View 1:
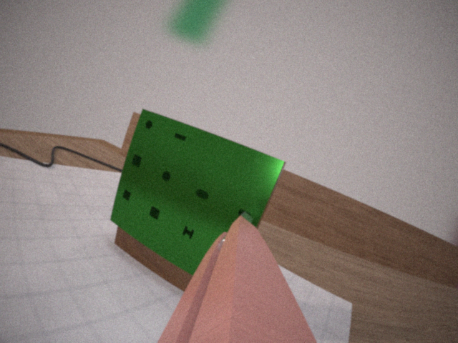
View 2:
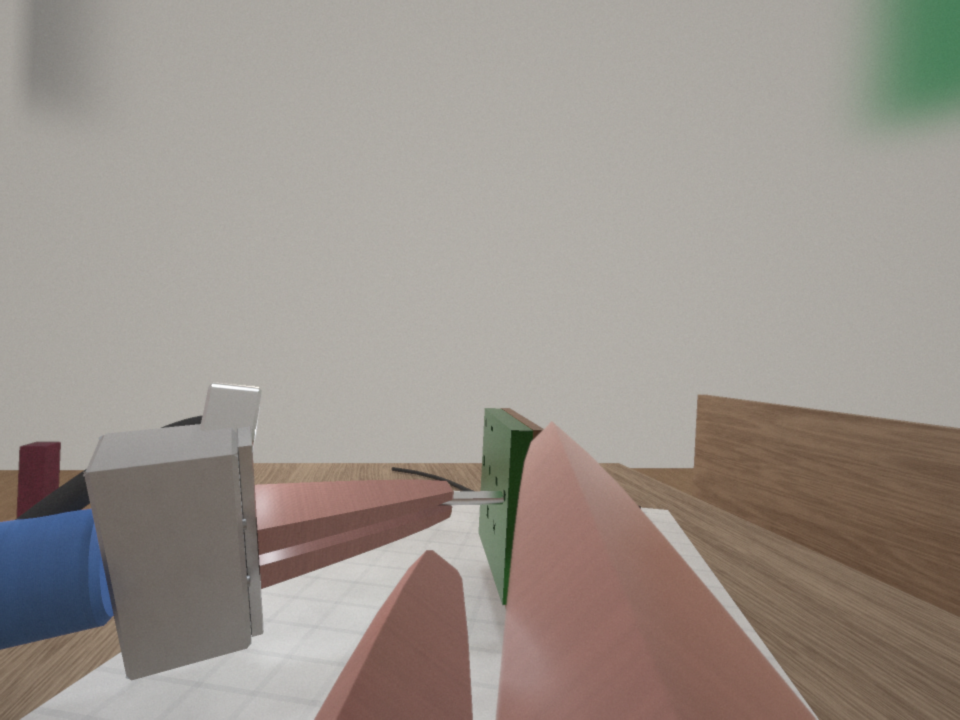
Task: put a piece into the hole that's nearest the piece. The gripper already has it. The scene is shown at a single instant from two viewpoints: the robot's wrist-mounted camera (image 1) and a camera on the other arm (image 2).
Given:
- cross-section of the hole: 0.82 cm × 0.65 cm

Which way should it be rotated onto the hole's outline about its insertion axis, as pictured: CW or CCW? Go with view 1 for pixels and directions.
CCW

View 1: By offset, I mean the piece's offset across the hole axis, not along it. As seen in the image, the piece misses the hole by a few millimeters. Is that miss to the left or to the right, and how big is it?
To the right, 2.1 mm

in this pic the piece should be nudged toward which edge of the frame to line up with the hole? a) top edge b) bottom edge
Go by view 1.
a

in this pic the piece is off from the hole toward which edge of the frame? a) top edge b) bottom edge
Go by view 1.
b
